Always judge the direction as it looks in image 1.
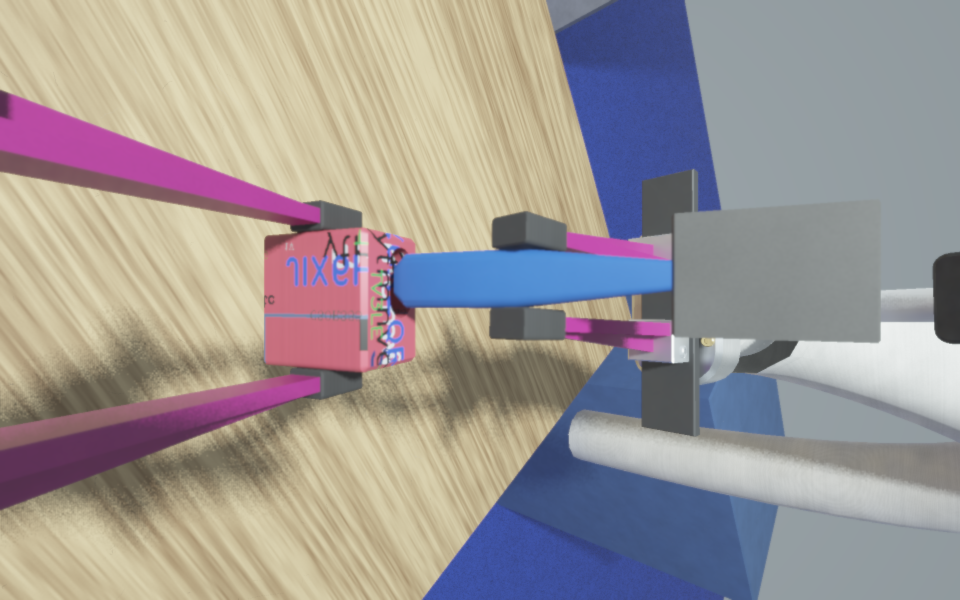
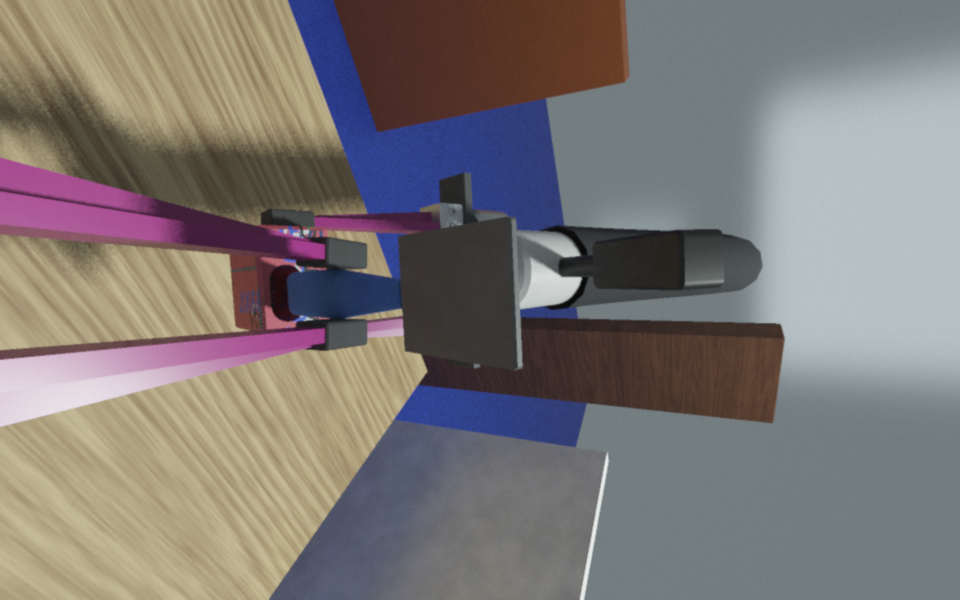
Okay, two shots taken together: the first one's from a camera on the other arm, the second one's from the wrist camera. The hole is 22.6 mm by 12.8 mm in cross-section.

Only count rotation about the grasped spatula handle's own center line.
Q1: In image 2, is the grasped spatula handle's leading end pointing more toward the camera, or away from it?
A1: Away
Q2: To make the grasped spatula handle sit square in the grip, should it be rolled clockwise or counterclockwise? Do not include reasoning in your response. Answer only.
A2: Clockwise
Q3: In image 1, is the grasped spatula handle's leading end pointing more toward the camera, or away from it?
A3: Away
